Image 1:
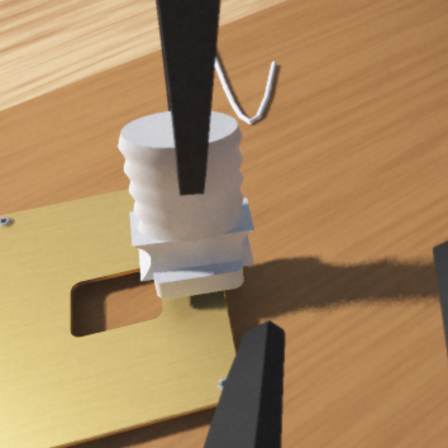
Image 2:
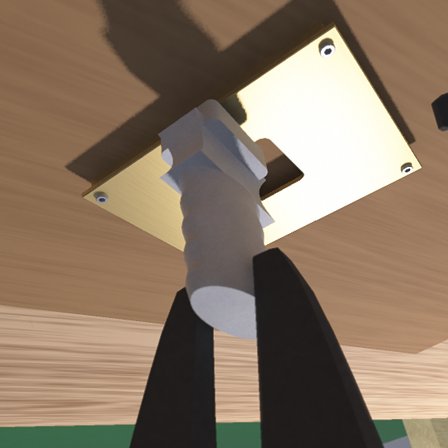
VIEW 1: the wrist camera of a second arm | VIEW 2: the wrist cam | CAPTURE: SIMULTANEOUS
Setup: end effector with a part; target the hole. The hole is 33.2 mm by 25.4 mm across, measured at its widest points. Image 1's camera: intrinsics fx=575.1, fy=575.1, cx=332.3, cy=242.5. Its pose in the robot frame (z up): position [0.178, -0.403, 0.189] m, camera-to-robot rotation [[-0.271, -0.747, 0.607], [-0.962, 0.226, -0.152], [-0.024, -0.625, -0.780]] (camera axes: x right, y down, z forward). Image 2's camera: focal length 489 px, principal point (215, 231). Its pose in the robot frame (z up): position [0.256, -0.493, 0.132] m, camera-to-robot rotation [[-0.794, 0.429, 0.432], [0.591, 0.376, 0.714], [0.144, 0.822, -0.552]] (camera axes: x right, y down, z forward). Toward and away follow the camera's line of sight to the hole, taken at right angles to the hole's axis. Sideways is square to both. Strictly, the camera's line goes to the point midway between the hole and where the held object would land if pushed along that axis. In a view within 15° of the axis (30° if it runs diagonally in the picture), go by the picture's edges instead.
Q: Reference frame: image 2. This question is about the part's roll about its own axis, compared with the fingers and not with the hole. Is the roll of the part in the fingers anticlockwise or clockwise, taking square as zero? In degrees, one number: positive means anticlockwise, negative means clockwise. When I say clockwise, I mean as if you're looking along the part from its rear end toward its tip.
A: 0
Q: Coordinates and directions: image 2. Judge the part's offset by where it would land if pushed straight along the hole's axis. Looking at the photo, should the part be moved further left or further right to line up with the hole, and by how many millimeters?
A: Further right, 14.6 mm
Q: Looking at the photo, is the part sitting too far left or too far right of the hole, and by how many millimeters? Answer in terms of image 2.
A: Too far left, 14.6 mm
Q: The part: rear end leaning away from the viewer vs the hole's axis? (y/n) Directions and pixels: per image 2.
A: No
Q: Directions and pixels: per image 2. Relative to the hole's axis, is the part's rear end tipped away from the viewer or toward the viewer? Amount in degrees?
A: Toward, 7°
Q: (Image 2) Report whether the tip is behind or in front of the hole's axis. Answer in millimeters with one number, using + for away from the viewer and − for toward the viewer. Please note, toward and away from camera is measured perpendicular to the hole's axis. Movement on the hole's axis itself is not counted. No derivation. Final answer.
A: -29.0
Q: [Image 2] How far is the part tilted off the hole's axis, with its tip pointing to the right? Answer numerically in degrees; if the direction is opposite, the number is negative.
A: 1
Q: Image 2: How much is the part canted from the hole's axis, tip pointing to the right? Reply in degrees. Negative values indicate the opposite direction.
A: 1
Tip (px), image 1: (198, 269)
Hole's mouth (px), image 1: (115, 300)
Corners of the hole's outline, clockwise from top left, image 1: (70, 283), (157, 263), (163, 316), (70, 339)
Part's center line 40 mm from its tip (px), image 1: (189, 197)
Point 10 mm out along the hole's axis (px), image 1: (107, 284)
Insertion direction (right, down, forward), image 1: [0.02, 0.63, 0.78]
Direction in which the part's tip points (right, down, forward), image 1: [-0.11, 0.62, 0.77]
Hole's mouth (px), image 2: (260, 172)
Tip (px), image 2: (212, 142)
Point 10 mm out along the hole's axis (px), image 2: (265, 192)
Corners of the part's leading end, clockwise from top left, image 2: (160, 133), (212, 96), (262, 151), (213, 181)
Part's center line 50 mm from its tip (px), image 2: (229, 256)
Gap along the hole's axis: 5.7 mm
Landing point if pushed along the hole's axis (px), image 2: (210, 130)
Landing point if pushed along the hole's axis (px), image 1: (201, 278)
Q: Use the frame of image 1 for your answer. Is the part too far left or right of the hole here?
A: right
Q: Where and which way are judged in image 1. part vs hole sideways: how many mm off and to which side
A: 31.6 mm, right
